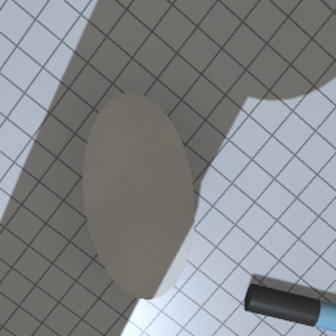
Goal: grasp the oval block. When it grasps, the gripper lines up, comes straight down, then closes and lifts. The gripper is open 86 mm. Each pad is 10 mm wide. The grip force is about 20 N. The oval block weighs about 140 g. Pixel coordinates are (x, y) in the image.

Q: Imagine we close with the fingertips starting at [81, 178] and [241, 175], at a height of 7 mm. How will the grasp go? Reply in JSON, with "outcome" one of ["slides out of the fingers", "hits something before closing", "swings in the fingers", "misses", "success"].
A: {"outcome": "success"}
